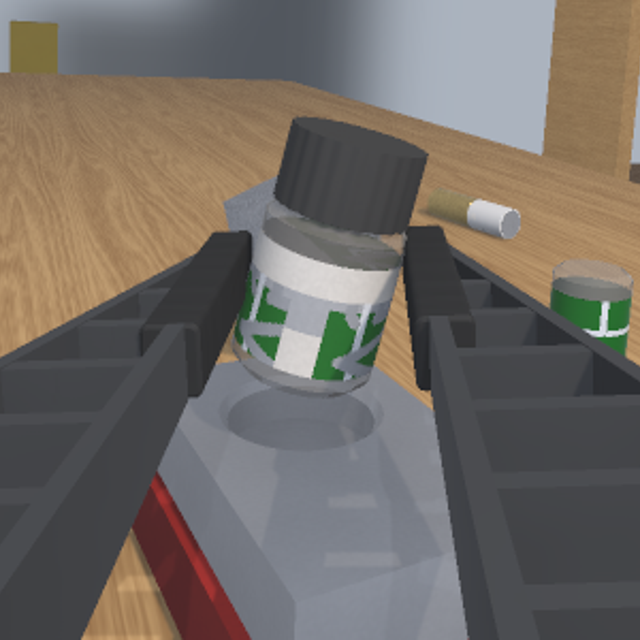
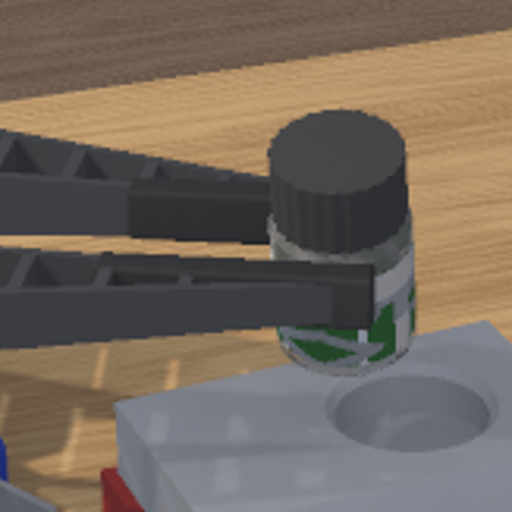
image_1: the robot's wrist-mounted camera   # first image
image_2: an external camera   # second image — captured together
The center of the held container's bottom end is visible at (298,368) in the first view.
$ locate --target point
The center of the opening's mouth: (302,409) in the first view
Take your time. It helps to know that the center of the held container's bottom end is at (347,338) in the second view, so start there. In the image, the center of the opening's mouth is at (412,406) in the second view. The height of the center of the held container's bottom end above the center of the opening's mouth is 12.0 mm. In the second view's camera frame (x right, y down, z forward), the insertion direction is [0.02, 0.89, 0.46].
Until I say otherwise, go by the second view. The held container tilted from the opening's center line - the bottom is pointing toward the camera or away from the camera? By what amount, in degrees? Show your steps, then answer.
Bottom at (347,338)
30 mm back along its center line: (339,195)
If it were straight, that would be at (345,174)
The difference has a component of 17.2 px toward the camera
At about 2.9 px/mm, that's 17.2 / 2.9 = 5.9 mm
Its top leans asin(5.9 / 30) = 11° that way, so its bottom points away from the camera
Answer: Away, 11 degrees
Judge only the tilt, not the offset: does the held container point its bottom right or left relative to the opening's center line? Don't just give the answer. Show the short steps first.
Bottom at (347,338)
30 mm back along its center line: (339,195)
If it were straight, that would be at (345,174)
The difference has a component of 6.0 px left
At about 6.33 px/mm, that's 6.0 / 6.33 = 0.9 mm
Its top leans asin(0.9 / 30) = 2° that way, so its bottom points right
Answer: Right
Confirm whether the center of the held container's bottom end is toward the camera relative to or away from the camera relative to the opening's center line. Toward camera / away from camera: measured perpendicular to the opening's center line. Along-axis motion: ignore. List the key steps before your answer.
The second view: bottom at (347,338), opening at (412,406)
The first view: bottom at (298,368), opening at (302,409)
Let g be the gap along the axis, d the offset away from the second view's camera, and s the offset to the right in the second view
s ≈ -10.5 mm
In the second view it looks 11.0 mm out along the axis: 0.86 g + 0.51 d + 0.01 s = 11.0
In the first view it looks -0.9 mm across the axis (right is positive): -1.0 d - 0.05 s = -0.9
Solving: g = 12.1 mm, d = 1.4 mm
Answer: Away
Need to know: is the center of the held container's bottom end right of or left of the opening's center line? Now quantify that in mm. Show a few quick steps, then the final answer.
Bottom at (347,338), opening at (412,406)
Gap along the axis ≈ 12.0 mm
Pushed straight in, it lands at (348,402)
Its miss has a component of 63.9 px left
Scale that way ≈ 6.1 px/mm
Offset = 63.9 / 6.1 = 10.5 mm
Answer: Left, 10.5 mm
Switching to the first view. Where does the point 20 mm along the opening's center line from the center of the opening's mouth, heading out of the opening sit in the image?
(308,298)
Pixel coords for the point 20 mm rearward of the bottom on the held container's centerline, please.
(330,250)
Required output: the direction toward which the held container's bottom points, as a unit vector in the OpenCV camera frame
[-0.26, 0.96, 0.13]
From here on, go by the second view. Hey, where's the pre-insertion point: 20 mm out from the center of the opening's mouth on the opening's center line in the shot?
(411,299)
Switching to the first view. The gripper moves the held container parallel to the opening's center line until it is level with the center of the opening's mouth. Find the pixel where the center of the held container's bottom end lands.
(294,439)
